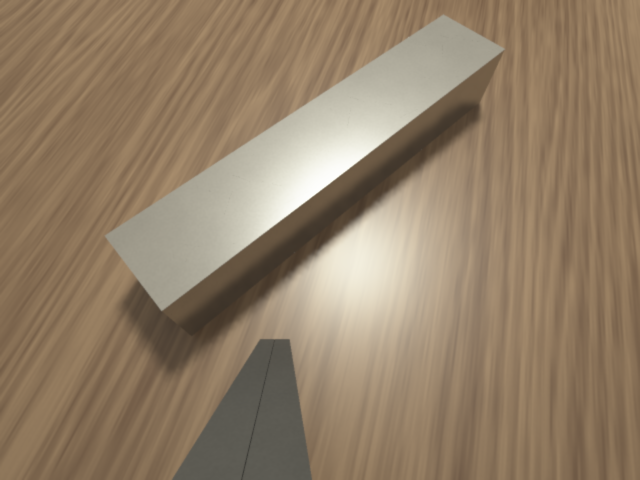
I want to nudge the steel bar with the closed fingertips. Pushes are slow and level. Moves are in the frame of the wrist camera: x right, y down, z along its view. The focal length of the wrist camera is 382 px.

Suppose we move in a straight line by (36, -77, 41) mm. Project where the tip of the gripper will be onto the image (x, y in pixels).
(368, 144)

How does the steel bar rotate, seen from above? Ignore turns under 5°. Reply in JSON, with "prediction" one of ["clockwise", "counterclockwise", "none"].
{"prediction": "none"}
